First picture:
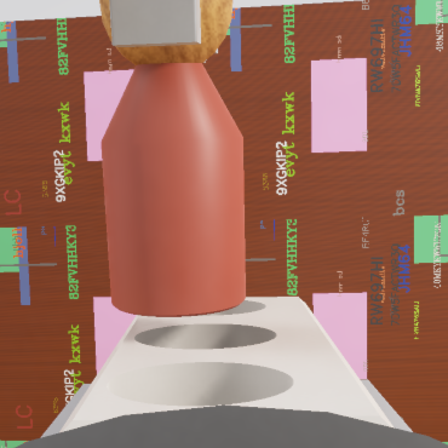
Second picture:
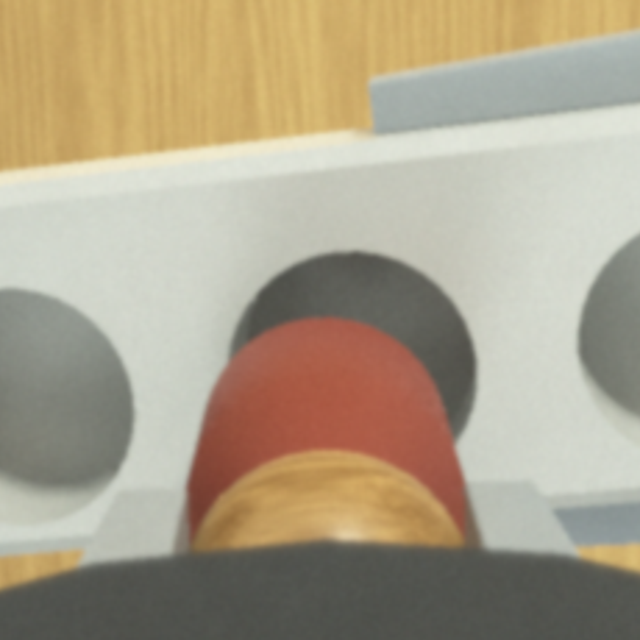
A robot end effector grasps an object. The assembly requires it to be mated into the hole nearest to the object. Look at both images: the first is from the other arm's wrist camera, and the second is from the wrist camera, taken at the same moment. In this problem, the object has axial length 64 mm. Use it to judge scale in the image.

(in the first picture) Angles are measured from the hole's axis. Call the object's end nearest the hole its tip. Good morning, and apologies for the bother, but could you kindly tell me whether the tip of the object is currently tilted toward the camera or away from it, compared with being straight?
Away

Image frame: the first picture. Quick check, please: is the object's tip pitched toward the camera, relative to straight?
No

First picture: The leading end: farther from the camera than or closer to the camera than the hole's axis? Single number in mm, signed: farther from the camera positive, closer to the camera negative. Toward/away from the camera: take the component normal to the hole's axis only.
3.2

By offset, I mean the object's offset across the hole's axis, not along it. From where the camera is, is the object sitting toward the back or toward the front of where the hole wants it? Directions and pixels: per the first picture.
back

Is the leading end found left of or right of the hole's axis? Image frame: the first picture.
Left

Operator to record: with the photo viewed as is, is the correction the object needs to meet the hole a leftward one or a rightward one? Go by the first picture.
Rightward
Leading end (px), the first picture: (178, 301)
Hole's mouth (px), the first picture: (205, 335)
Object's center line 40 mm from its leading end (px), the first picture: (169, 82)
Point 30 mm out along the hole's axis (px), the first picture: (202, 173)
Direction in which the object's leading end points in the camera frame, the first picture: [0.03, 0.96, 0.29]
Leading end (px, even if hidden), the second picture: (323, 437)
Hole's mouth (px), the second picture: (351, 375)
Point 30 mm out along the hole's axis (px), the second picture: (327, 443)
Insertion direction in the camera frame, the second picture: [0.14, -0.23, 0.96]
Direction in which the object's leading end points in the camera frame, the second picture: [0.04, -0.22, 0.97]
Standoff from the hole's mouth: 6.2 mm
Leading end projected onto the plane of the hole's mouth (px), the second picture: (328, 423)
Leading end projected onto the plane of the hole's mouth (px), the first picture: (179, 333)
